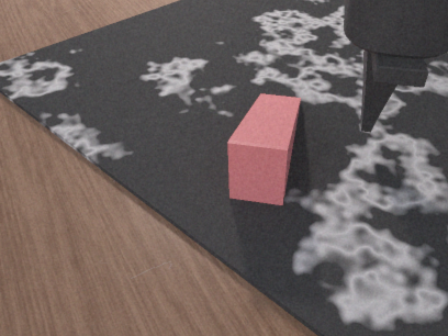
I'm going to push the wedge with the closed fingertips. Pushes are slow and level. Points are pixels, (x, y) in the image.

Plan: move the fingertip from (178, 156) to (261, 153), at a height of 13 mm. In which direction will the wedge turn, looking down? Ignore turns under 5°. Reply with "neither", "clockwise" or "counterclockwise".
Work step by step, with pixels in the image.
In the image, it goes mostly right.
The center of mass is at (267, 140).
The push's line passes below the center of mass.
Pushing right, below the center of mass, turns it counterclockwise.
Answer: counterclockwise
